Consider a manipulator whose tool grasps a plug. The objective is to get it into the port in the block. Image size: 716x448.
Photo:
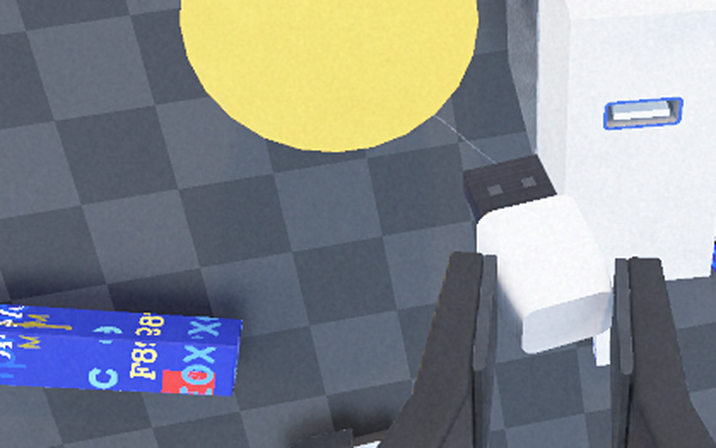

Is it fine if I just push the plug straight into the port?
No. Tilt the plug's tail end 11 degrees left and 3 degrees toward the camera, pivoting on its tip. Move the plug 24.8 mm right and 10.3 mm away from the camera. Then guide it straight in.
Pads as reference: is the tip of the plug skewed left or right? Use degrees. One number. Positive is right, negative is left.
-21
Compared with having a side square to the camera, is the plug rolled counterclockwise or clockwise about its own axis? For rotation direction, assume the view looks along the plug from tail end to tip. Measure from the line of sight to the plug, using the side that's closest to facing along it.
Clockwise
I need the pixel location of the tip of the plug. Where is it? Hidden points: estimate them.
[500, 171]
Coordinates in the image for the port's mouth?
[643, 113]
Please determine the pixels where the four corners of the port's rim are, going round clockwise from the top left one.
[608, 105], [679, 99], [677, 121], [606, 127]
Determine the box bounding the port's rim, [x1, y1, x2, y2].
[606, 99, 679, 127]
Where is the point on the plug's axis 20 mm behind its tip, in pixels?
[543, 266]
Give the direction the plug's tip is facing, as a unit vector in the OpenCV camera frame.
[-0.35, -0.57, 0.74]
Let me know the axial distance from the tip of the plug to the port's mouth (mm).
16.8
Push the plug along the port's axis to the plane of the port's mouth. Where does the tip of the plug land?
[490, 102]
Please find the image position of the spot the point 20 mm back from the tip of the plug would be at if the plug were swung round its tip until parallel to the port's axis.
[514, 270]
